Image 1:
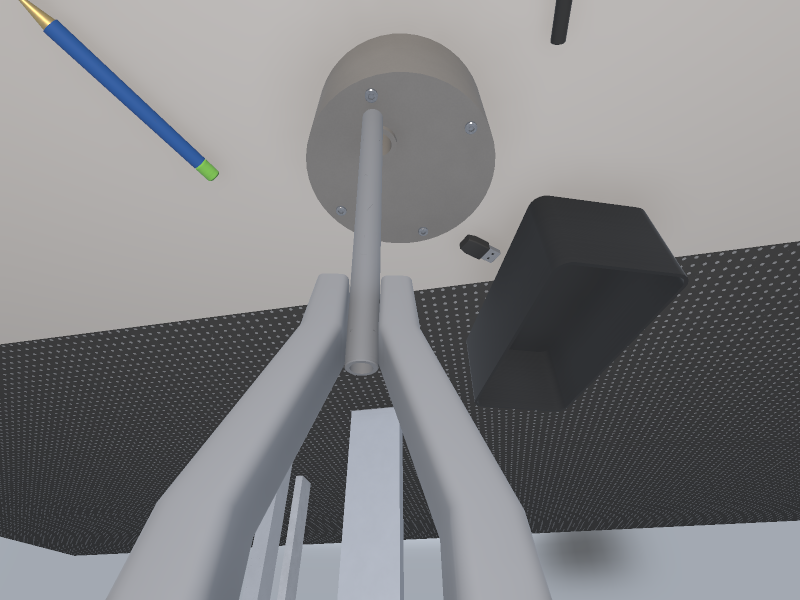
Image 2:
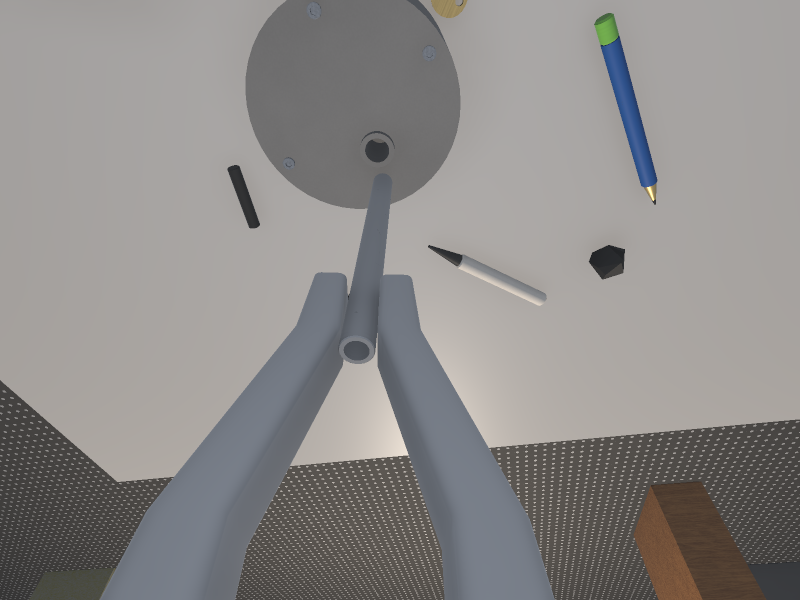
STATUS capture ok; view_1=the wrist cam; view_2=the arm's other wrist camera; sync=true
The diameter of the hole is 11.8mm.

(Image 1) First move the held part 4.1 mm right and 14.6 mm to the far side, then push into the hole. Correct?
Not yet. Tilt the held part's tail end 4.9° to the near side, pivoting on its tip. Then make that move, and guide it straight in.
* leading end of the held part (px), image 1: [372, 118]
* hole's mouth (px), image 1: [379, 144]
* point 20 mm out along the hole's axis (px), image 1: [378, 166]
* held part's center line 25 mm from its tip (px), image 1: [371, 150]
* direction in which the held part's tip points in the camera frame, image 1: [-0.01, -0.80, 0.59]
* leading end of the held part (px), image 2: [382, 182]
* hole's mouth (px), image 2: [377, 150]
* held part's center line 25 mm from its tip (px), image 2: [379, 201]
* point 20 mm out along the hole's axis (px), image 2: [374, 166]
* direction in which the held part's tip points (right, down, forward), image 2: [0.02, -0.56, 0.83]
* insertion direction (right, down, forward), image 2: [0.01, -0.63, 0.78]
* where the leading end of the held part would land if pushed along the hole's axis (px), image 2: [383, 179]
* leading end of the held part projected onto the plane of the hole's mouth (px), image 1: [373, 115]

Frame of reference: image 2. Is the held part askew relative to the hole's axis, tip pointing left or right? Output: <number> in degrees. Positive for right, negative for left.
1.2

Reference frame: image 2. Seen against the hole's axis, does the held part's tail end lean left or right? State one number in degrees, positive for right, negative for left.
-1.2
